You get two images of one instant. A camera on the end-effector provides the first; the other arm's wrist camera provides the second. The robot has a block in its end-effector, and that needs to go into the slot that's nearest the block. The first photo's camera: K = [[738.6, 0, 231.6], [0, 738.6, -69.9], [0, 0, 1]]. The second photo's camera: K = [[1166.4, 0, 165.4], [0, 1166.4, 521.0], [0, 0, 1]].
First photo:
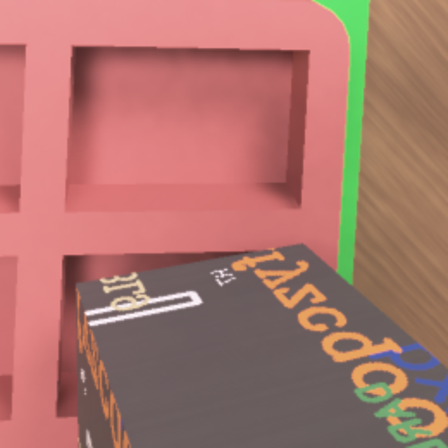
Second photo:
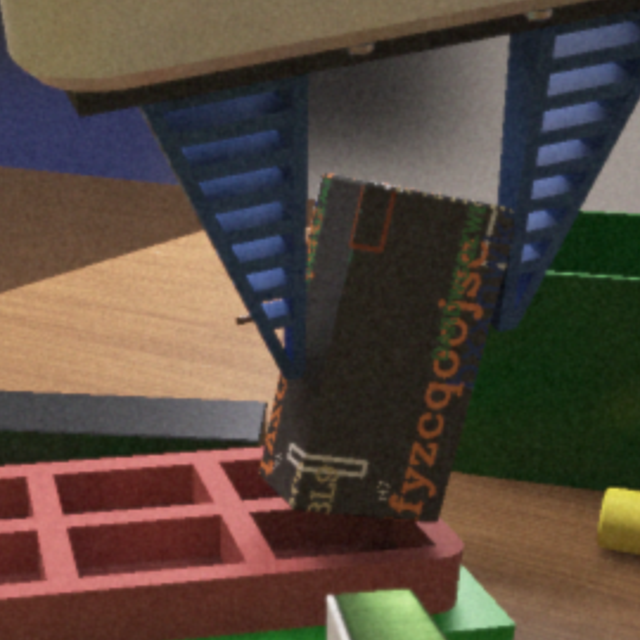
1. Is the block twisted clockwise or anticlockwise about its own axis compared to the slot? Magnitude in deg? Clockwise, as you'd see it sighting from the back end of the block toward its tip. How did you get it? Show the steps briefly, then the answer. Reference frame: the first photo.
Across its tip, its midline runs from (81, 366) to (298, 319)
Matched to the slot, that would run from (81, 359) to (298, 325)
So it's rolled about 3° anticlockwise
Answer: 3 deg anticlockwise
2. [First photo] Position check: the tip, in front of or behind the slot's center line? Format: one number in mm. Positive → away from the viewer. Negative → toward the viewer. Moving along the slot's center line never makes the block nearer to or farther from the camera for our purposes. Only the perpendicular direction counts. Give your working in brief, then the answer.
The first photo: tip at (195, 341), slot at (179, 332)
The second photo: tip at (345, 500), slot at (339, 528)
Let g be the gap along the axis, d the offset away from the first photo's camera, and s the offset to the right in the first photo
s ≈ 2.3 mm
In the first photo it looks 1.6 mm out along the axis: 0.53 g + 0.85 d - 0.01 s = 1.6
In the second photo it looks 6.8 mm out along the axis: 0.9 g - 0.37 d + 0.22 s = 6.8
Solving: g = 6.2 mm, d = -2.0 mm
Answer: -2.0
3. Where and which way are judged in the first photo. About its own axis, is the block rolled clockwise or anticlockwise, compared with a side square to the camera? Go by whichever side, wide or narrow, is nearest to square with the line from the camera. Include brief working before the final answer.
Across its tip, its midline runs from (81, 366) to (298, 319)
Square to the camera, that would run from (96, 419) to (285, 270)
So it's rolled about 28° clockwise
Answer: clockwise
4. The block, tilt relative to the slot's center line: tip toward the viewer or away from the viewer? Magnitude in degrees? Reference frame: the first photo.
2 deg away
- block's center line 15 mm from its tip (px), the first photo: (229, 397)
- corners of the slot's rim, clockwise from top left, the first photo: (62, 255), (298, 249), (289, 405), (55, 418)
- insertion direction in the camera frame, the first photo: [-0.15, -0.05, 0.99]
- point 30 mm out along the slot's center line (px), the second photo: (347, 408)
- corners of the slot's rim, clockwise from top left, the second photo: (248, 512), (395, 499), (436, 545), (276, 560)
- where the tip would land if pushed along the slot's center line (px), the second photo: (344, 523)
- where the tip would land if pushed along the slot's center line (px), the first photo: (191, 318)
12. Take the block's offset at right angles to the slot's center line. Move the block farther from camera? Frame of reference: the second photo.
No
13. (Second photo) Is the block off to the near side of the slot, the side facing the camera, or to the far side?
far
